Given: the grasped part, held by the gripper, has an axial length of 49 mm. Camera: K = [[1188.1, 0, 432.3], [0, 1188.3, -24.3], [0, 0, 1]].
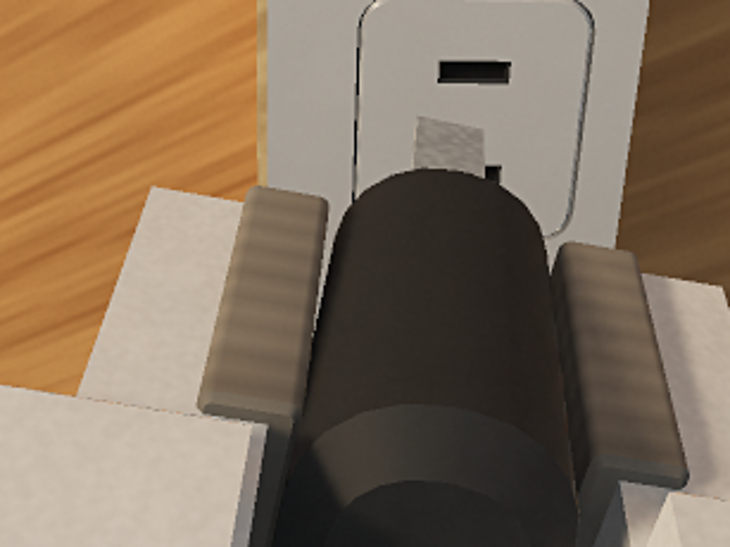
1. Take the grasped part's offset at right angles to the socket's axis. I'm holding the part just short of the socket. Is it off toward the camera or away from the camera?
It's off toward the camera.

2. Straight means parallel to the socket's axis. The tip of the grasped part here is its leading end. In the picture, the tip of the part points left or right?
right

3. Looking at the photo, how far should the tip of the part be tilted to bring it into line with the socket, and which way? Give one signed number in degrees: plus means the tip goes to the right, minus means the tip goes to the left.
-4.6°

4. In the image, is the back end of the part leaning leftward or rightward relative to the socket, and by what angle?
Leftward, 4.6°

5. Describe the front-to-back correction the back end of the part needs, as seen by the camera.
Leaning away from the camera

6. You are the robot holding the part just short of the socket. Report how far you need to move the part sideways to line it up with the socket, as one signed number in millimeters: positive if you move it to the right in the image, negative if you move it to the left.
+5 mm

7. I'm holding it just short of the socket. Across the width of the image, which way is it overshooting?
To the left.

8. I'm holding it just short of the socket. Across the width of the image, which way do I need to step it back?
To the right.

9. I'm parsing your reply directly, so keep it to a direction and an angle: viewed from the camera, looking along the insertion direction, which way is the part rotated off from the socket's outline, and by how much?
clockwise 9.1°

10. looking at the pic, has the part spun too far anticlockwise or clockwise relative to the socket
clockwise

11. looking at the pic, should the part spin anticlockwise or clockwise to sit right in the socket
anticlockwise
